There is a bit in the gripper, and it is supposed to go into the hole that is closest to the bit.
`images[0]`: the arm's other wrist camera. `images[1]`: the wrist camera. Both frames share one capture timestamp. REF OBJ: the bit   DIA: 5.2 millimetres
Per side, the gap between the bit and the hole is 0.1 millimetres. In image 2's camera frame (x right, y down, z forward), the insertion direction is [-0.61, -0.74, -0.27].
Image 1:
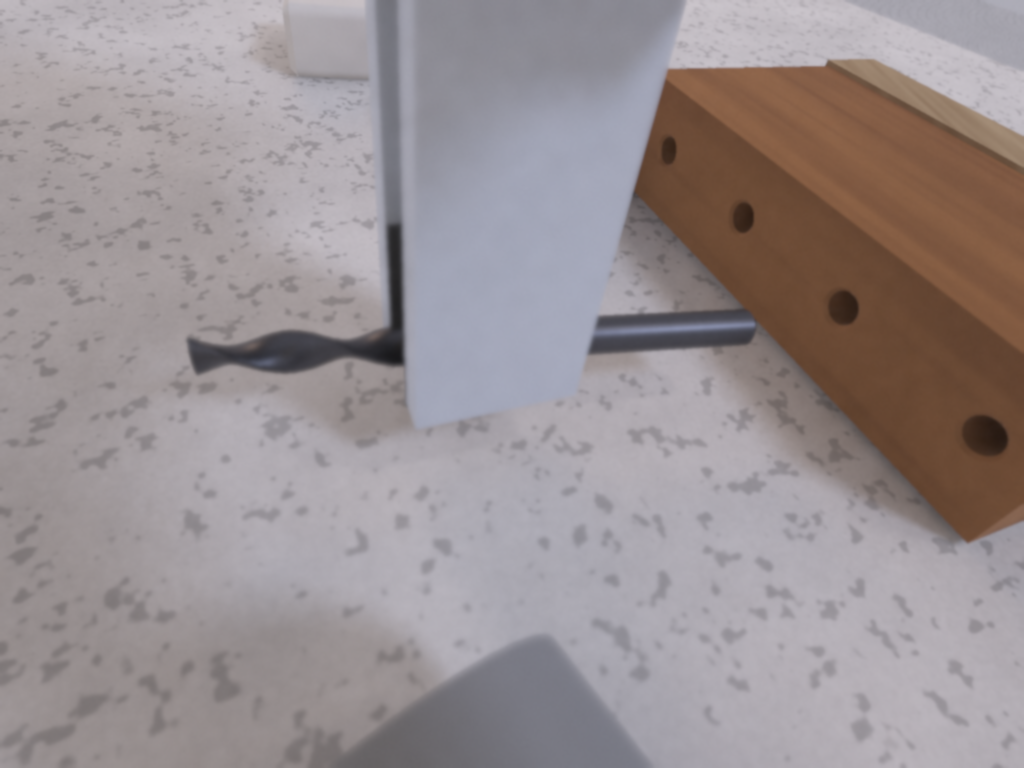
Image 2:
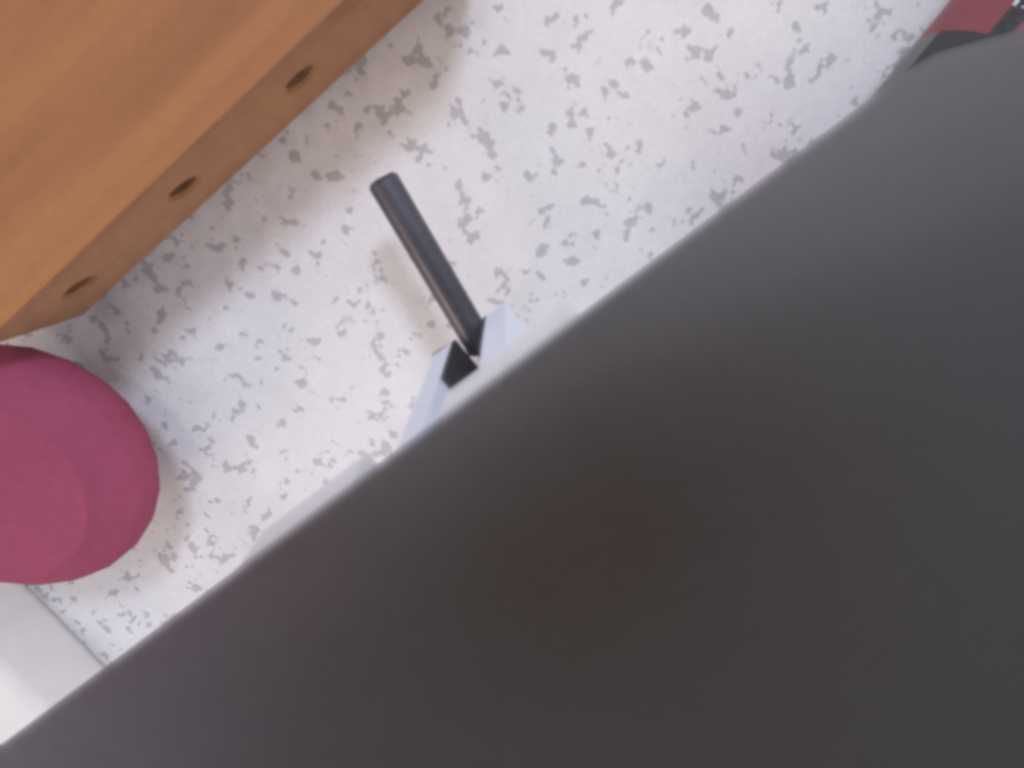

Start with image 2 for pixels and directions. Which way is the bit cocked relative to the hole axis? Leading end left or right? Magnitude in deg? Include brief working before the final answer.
Leading end at (381, 178)
30 mm back along its center line: (476, 338)
If it were straight, that would be at (498, 323)
The difference has a component of 26.4 px left
At about 5.78 px/mm, that's 26.4 / 5.78 = 4.6 mm
Its back end leans asin(4.6 / 30) = 9° that way, so its leading end points right
So: 9 deg right
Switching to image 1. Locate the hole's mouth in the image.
(840, 308)
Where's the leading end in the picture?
(746, 327)
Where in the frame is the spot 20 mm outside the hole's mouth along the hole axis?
(735, 329)
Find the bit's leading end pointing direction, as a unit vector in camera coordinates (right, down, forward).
[0.97, -0.07, 0.24]
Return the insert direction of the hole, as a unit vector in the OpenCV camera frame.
[0.93, -0.19, 0.33]
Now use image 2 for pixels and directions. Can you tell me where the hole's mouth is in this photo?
(301, 79)
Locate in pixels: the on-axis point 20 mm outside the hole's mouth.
(390, 189)
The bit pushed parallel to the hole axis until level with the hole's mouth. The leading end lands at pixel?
(301, 79)
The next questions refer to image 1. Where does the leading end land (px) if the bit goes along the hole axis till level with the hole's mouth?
(840, 308)
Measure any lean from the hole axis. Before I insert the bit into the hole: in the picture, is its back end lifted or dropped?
Lifted
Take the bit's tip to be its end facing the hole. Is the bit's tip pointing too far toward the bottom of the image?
Yes
